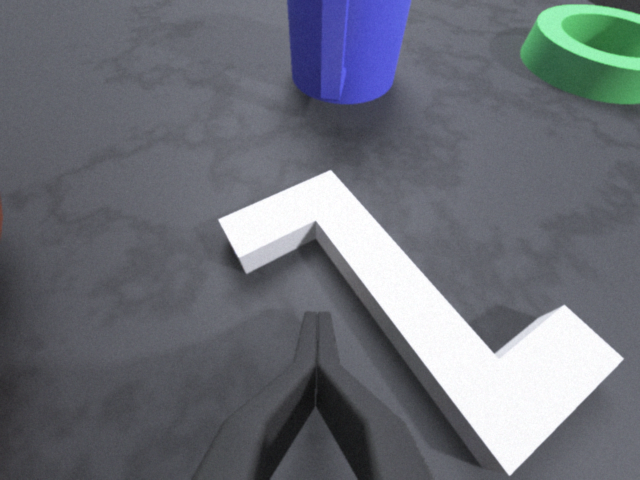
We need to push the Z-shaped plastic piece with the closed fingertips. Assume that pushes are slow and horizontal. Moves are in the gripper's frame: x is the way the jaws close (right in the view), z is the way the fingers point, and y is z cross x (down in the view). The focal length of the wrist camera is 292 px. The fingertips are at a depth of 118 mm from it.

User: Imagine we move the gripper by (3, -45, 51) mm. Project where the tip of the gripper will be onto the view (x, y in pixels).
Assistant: (325, 200)

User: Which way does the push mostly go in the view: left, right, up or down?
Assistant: up

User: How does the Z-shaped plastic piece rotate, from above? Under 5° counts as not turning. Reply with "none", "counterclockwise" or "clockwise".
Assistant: clockwise

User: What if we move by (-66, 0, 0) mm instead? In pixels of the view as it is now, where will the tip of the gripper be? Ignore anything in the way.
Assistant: (152, 327)

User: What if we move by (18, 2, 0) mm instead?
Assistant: (361, 334)
